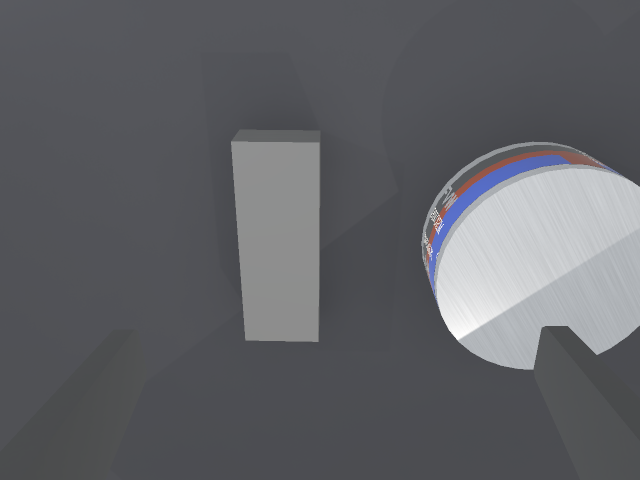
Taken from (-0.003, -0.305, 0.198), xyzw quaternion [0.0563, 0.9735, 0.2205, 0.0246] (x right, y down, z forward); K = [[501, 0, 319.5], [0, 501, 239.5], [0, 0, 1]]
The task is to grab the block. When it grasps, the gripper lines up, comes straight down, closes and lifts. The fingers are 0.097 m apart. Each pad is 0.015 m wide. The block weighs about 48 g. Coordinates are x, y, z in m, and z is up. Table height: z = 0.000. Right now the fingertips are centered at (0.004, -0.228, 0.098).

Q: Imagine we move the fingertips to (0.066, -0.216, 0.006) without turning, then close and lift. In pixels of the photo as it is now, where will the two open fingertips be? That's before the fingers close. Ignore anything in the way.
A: (84, 250) and (307, 247)

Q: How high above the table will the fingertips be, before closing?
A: 0.006 m

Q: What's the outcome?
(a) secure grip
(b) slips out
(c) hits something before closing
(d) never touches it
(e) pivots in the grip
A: c
